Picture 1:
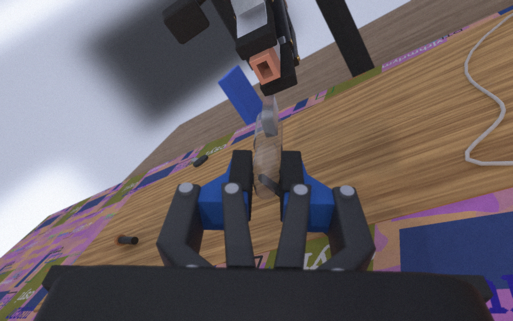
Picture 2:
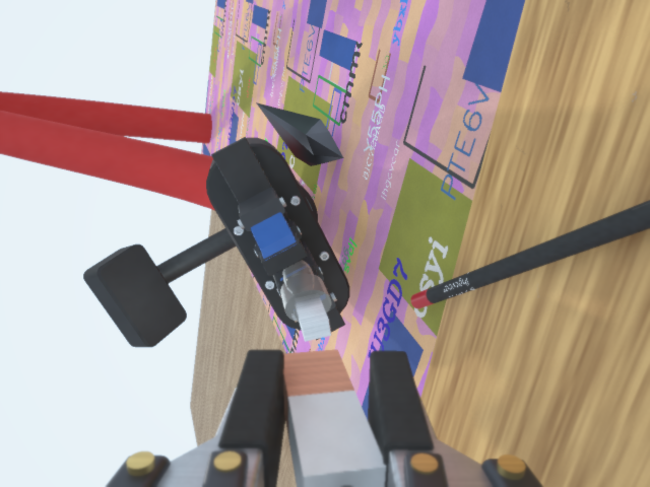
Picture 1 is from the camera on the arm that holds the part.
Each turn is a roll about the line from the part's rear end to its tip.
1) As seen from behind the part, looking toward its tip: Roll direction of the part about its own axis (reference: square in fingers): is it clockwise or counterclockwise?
counterclockwise
